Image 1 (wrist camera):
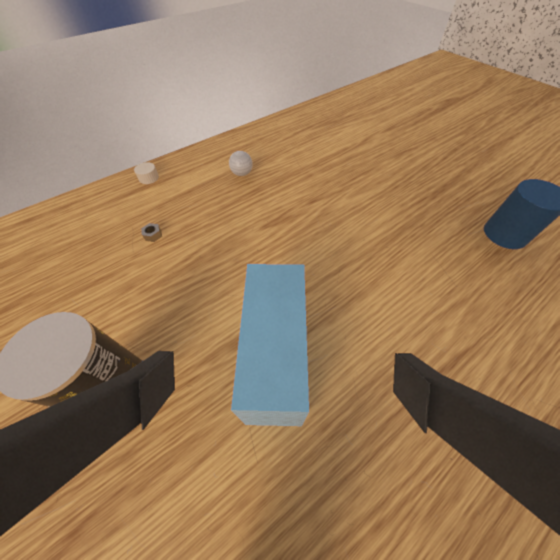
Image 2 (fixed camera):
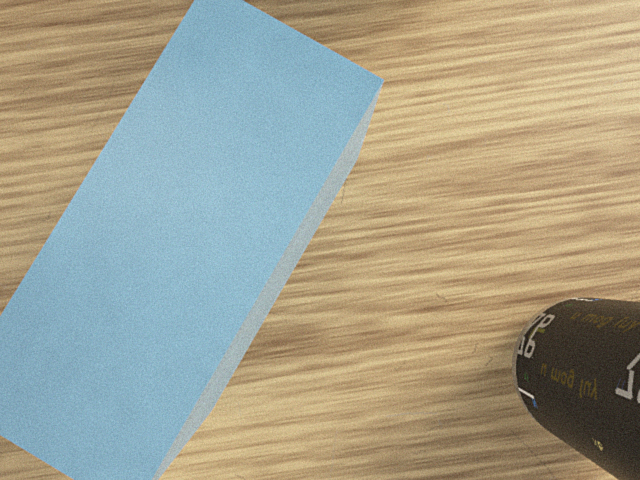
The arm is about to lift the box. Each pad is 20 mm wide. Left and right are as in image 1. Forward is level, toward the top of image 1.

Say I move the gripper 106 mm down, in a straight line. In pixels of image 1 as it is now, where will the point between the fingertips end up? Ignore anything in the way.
[283, 408]

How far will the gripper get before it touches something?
All the way

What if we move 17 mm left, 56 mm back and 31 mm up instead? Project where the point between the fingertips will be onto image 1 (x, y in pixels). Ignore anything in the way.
[224, 549]

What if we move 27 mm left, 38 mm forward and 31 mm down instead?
[241, 325]
